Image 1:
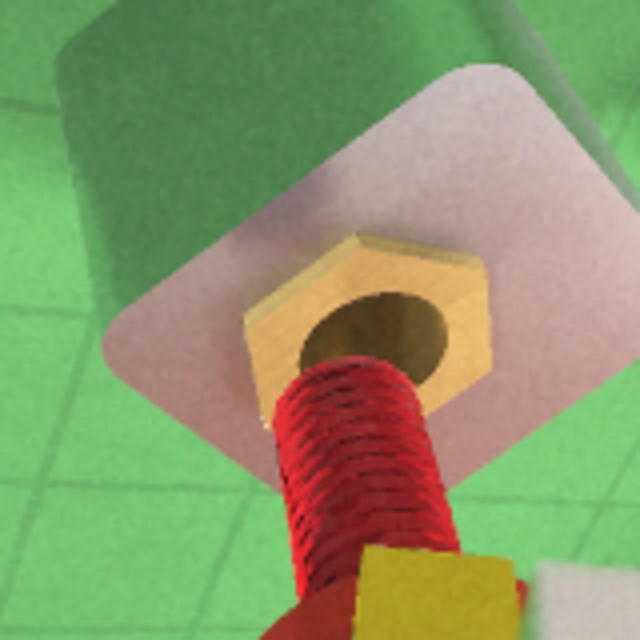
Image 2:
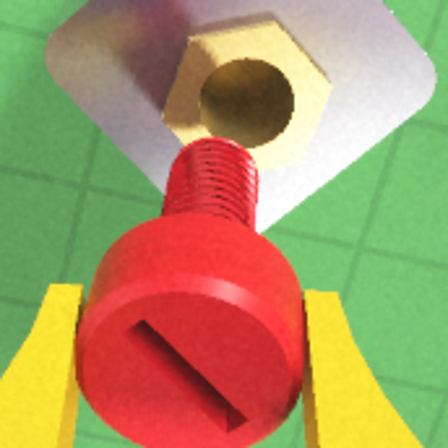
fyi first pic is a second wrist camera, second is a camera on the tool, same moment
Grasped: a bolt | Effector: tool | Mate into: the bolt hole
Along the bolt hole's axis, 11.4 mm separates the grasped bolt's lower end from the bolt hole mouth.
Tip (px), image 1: (346, 412)
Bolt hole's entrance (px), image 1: (374, 351)
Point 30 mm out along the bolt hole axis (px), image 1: (477, 630)
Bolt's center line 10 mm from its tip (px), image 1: (364, 499)
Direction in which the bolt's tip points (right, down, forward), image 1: [-0.20, -0.48, 0.85]
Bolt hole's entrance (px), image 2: (246, 104)
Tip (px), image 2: (214, 174)
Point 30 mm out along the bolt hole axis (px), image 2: (264, 191)
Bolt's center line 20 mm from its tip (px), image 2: (202, 260)
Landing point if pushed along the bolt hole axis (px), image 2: (211, 142)
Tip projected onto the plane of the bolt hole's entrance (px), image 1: (314, 316)

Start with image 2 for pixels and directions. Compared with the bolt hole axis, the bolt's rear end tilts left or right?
Left

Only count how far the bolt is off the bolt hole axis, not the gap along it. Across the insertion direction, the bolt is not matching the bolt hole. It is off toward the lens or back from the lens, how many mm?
Back from the lens, 5.0 mm.

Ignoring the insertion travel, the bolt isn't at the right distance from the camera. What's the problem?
It's too far from the camera.

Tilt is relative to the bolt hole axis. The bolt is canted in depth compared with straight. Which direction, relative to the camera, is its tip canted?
Toward the camera
